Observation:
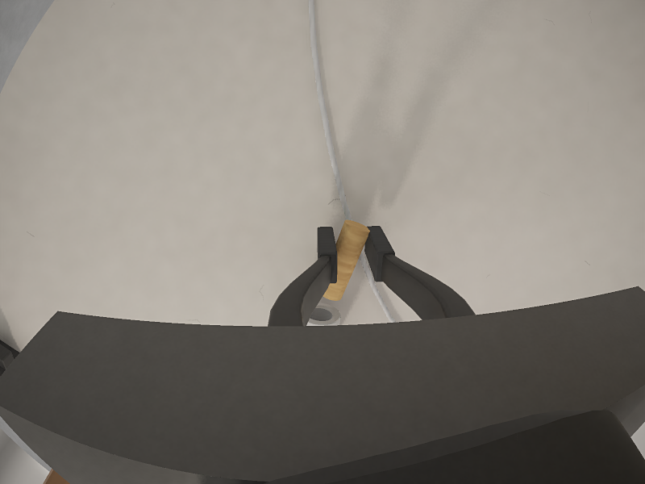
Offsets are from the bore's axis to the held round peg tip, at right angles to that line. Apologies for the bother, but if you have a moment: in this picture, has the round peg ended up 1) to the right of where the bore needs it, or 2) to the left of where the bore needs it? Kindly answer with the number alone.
1

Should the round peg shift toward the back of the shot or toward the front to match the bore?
Toward the front

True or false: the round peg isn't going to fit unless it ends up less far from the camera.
True

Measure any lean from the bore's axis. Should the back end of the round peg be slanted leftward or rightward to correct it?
It should be slanted leftward.

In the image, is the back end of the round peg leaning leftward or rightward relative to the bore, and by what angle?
Rightward, 14°
